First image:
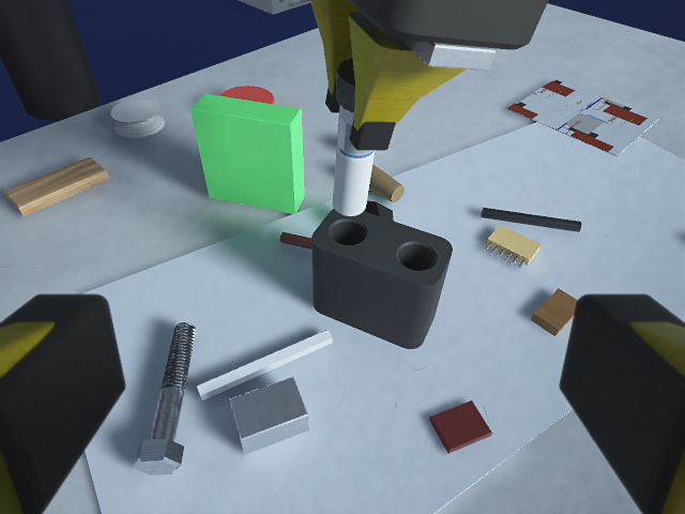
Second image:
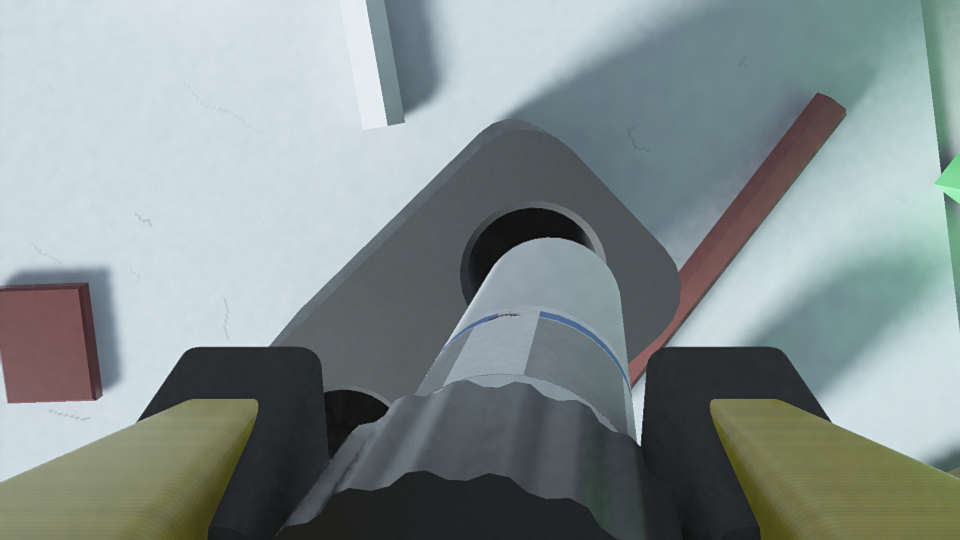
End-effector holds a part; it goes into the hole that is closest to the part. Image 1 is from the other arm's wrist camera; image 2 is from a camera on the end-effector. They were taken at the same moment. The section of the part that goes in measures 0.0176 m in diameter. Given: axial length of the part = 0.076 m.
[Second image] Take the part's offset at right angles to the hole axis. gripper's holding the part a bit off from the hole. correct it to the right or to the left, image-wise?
to the left
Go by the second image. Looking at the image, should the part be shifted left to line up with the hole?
Yes
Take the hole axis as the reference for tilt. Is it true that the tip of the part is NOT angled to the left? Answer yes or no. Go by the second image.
yes
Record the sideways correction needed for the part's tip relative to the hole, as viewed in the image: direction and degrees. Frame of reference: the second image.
Left, 7.3°
